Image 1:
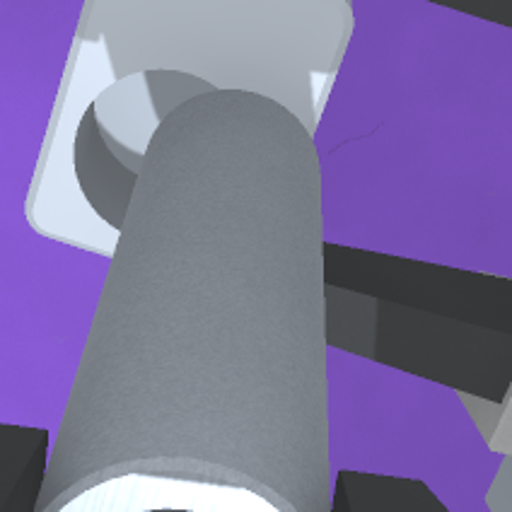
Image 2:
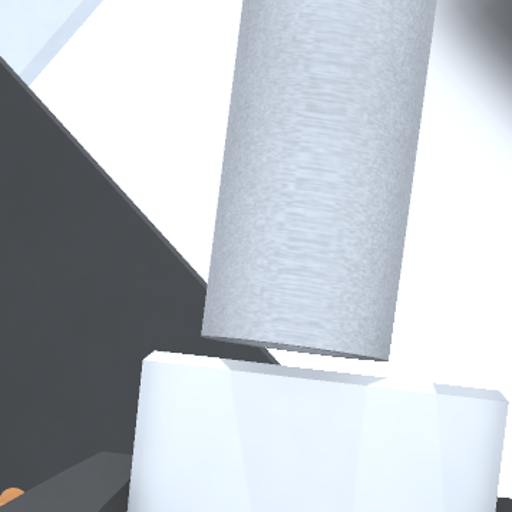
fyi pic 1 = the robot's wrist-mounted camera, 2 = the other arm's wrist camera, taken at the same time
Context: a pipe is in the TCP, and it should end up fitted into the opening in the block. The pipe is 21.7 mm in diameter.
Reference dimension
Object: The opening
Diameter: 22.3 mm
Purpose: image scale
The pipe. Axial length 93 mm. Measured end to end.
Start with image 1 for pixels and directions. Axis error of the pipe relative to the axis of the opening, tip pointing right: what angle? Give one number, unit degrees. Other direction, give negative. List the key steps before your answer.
Tip at [231, 176]
50 mm back along its center line: [208, 343]
If it were straight, that would be at [211, 352]
The difference has a component of 4.4 px left
At about 10.78 px/mm, that's 4.4 / 10.78 = 0.4 mm
Its rear end leans asin(0.4 / 50) = 0° that way
Answer: 0

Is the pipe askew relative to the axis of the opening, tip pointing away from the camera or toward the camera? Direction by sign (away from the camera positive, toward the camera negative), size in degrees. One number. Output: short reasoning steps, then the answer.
If it were straight, the pipe would be seen about 19° from end-on
It's seen about 18° from end-on
Its rear end leans 19 - 18 = 1° toward the camera, so its tip points away from the camera
Answer: 1
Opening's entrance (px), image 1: [164, 158]
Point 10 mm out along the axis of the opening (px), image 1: [157, 186]
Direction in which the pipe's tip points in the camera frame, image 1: [0.04, -0.43, 0.90]
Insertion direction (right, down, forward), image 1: [0.03, -0.44, 0.90]
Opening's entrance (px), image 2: [285, 366]
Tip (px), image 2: [295, 349]
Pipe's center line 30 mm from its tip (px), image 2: [329, 85]
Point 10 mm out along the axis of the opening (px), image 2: [295, 285]
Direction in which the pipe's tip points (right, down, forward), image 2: [-0.13, 0.99, 0.04]
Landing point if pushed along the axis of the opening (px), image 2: [293, 367]
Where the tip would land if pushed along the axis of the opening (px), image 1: [231, 171]
